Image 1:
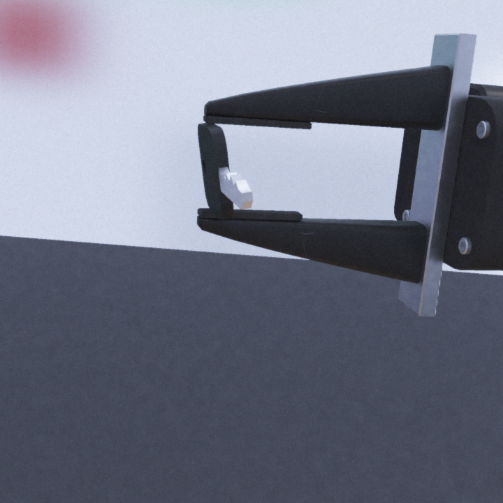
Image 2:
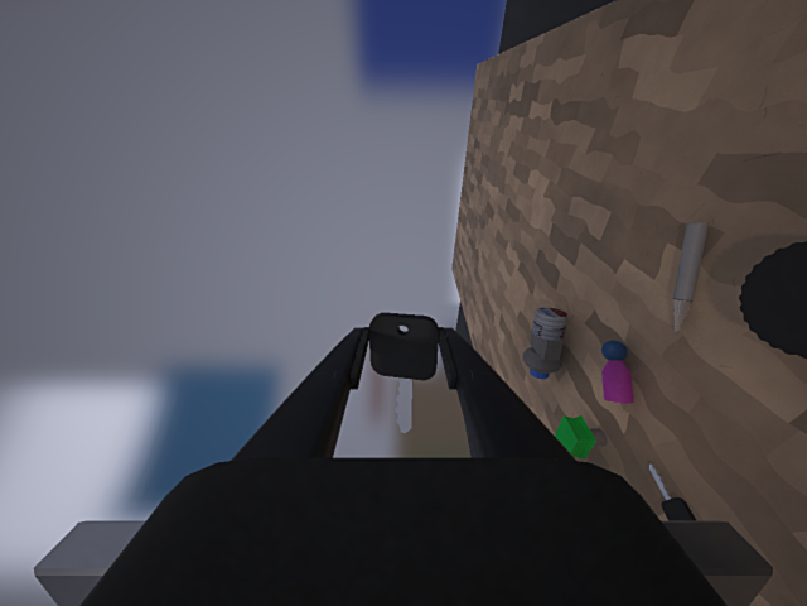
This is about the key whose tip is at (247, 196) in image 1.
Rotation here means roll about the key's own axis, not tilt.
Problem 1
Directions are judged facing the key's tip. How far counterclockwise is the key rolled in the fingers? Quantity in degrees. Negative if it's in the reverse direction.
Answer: 11
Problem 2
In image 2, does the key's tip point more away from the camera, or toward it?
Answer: Away
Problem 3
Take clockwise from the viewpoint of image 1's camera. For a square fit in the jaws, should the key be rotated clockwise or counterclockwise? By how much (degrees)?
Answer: Clockwise, 11 degrees
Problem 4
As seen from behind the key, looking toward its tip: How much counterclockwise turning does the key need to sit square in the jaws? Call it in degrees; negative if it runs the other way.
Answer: 11
